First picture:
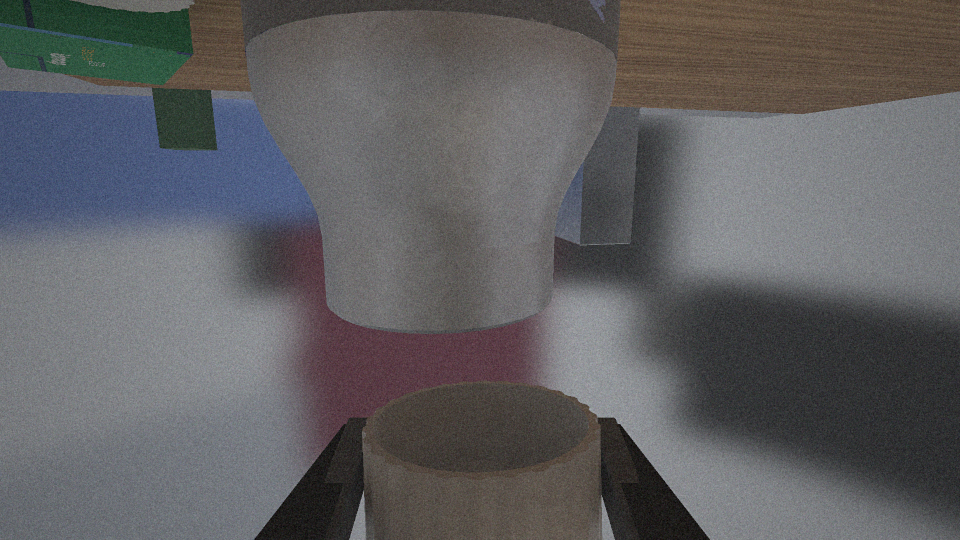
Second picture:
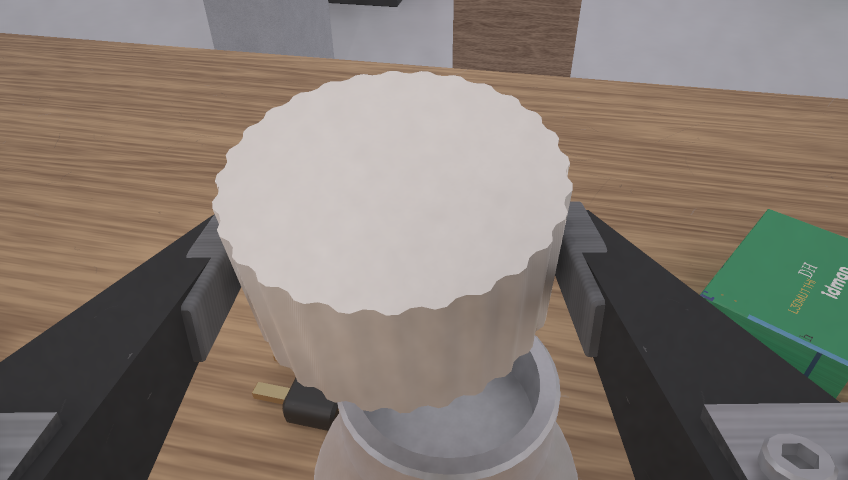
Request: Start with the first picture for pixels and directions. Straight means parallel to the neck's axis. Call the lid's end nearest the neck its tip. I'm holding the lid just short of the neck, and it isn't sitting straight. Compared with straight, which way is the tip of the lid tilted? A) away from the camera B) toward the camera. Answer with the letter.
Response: A
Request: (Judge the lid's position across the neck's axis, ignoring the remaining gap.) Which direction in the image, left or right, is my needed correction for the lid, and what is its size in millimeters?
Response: Left, 9.1 mm
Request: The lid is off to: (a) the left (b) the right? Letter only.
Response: b
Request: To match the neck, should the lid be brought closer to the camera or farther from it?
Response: Farther
